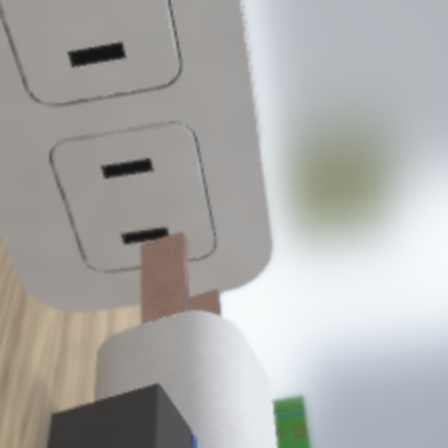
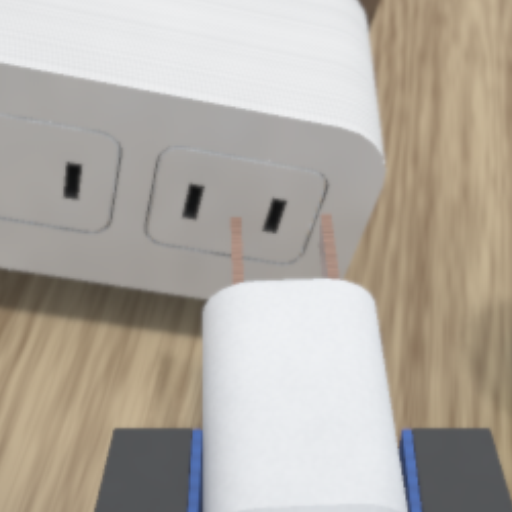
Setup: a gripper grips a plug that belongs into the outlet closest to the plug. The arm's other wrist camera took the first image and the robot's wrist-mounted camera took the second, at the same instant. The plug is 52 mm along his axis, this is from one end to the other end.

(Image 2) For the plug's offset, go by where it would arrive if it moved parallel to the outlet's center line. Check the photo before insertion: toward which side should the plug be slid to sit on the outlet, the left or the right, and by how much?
The left, 7 mm
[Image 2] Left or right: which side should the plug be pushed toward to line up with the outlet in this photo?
left
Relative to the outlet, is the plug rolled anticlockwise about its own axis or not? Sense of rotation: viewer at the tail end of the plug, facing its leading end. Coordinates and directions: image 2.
yes
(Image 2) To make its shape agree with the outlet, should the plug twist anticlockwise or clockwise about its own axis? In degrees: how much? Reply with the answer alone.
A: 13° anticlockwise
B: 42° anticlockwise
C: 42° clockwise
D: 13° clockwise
D
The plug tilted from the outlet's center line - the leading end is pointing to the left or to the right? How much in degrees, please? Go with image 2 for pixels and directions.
left, 3°
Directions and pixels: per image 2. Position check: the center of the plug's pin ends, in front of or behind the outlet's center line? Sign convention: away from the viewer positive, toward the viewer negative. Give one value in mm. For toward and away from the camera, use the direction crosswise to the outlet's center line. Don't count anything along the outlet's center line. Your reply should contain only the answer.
-4
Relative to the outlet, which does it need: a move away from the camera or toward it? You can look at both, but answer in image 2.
away
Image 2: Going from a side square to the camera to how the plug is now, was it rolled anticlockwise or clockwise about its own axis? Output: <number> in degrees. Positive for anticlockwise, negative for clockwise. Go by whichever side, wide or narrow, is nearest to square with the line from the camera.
-4
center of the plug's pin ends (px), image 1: (182, 268)
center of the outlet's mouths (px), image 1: (136, 203)
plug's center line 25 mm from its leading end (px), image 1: (185, 413)
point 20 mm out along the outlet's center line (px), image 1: (135, 301)
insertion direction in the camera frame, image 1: [0.00, -0.75, 0.67]
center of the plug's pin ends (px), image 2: (280, 229)
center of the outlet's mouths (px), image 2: (234, 209)
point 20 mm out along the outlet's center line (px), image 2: (230, 307)
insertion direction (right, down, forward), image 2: [0.00, -0.75, 0.67]
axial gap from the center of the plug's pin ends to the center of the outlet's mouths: 9 mm
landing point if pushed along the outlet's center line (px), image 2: (279, 189)
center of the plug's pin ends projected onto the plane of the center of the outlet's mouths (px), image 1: (180, 228)
